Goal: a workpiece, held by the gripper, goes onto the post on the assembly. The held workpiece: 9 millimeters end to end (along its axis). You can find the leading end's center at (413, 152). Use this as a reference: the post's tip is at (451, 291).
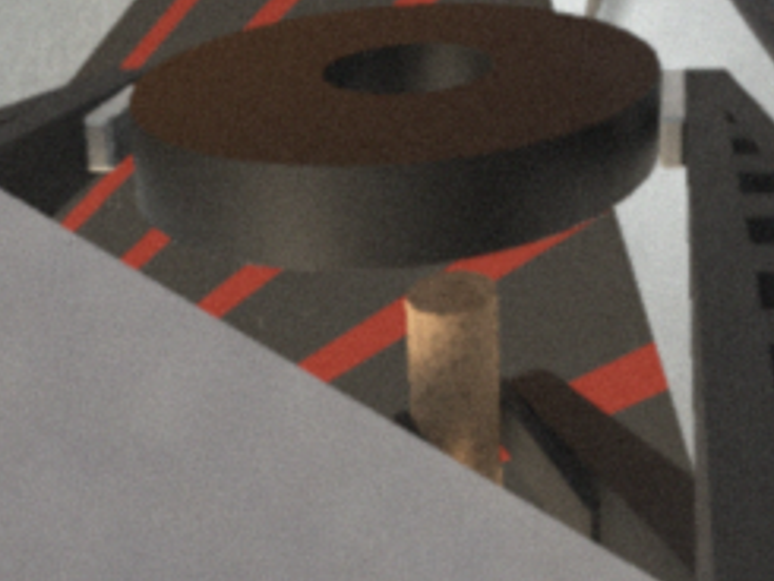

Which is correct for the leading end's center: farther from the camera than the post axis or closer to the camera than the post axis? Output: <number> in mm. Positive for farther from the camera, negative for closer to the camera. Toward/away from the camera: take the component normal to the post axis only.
1.7

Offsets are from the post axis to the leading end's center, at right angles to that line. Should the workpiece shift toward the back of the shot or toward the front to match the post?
Toward the front

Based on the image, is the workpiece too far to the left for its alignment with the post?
Yes

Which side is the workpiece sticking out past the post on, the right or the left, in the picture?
left
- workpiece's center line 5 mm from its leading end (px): (411, 103)
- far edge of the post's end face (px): (450, 271)
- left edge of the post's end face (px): (406, 297)
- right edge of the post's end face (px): (496, 286)
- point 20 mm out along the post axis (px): (445, 101)

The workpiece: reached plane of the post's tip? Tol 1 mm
no
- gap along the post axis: 14.4 mm
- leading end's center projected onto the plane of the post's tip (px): (418, 287)
